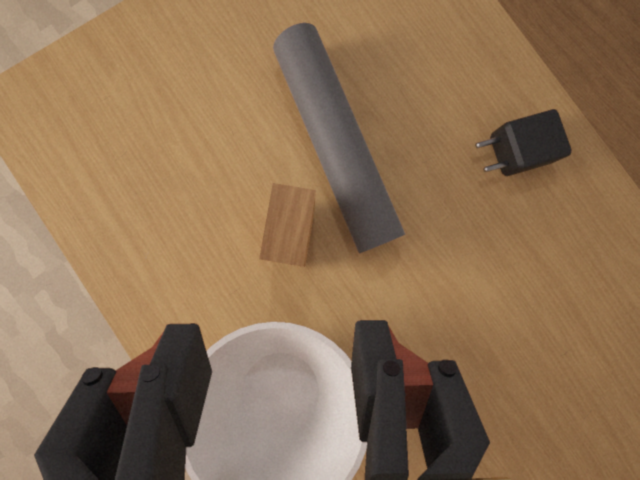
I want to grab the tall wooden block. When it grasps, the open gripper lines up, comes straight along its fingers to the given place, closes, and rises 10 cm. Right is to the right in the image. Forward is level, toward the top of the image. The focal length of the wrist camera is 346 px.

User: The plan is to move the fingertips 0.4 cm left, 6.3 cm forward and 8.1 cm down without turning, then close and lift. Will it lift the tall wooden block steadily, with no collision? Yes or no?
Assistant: Yes

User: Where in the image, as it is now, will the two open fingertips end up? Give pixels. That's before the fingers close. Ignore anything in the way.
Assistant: [244, 204] and [327, 204]

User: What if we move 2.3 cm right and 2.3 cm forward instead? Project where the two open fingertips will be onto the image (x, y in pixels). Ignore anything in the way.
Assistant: [278, 277] and [420, 275]

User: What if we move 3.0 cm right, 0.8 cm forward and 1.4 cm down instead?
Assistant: [299, 319] and [427, 316]
